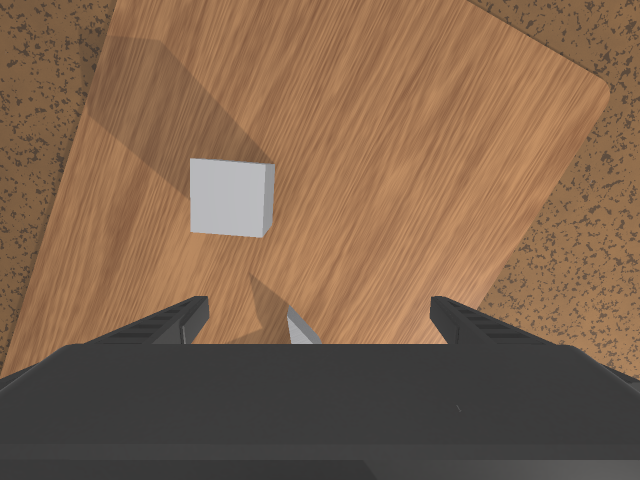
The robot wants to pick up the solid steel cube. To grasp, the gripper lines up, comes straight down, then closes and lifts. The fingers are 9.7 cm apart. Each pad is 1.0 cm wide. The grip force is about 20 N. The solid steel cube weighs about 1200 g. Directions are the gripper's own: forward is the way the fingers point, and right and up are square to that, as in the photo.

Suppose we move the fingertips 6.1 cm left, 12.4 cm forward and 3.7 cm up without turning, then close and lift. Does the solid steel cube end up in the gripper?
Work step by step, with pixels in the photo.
Open fingertips: [177, 195] and [303, 195]
Their height above the table: 3.4 cm
Way in: clear.
The fingers overlap it by 1.9 cm from their tips.
Width at the pads: 5.3 cm
Once gripped, the pads press on it head-on.
Weight: about 1200 g
Center of mass: [236, 195], 0.1 cm horizontally from the middle of where it's gripped
The pads can hold that.
Answer: Yes.

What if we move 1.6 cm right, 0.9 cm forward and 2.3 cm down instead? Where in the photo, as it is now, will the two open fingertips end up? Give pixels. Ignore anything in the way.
[251, 344] and [453, 344]

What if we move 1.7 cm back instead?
[195, 325] and [443, 325]

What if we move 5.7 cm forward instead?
[239, 267] and [399, 267]

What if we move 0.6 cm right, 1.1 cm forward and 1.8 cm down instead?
[230, 332] and [431, 332]

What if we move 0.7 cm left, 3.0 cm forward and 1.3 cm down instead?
[215, 305] and [396, 305]

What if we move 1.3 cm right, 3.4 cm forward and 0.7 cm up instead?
[252, 268] and [434, 268]

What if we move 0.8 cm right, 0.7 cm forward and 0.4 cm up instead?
[231, 292] and [444, 292]

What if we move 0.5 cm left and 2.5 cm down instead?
[202, 358] and [415, 358]
